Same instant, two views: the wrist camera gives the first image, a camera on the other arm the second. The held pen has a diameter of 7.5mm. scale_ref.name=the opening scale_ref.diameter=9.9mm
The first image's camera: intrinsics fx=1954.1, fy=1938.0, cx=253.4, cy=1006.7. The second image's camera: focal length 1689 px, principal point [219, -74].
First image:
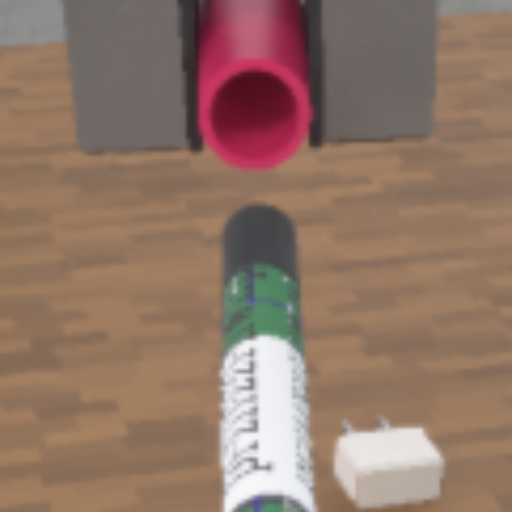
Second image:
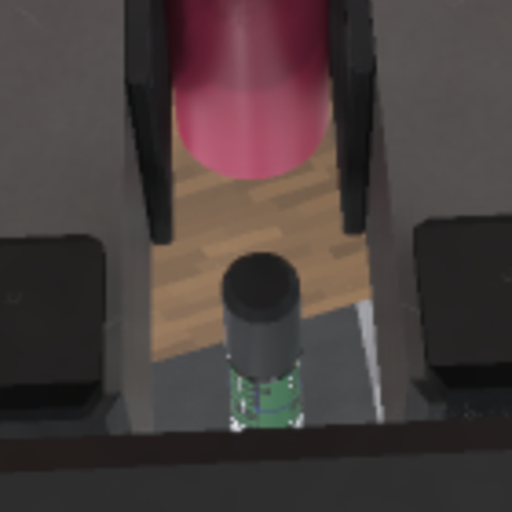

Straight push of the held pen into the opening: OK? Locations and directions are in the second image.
Yes. It's lined up and straight, so slide it straight in.
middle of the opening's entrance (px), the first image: [254, 115]
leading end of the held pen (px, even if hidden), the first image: [258, 235]
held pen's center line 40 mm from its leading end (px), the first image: [266, 449]
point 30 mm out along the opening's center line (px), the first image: [259, 241]
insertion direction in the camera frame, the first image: [-0.01, -0.73, 0.68]
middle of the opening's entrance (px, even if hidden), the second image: [252, 113]
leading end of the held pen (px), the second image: [260, 282]
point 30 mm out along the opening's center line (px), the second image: [260, 288]
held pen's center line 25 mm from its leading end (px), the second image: [266, 394]
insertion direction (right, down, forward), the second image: [-0.04, -0.64, -0.77]
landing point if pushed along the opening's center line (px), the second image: [252, 113]
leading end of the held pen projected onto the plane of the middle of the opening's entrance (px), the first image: [254, 115]
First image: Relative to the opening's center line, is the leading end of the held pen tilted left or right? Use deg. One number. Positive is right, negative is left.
0
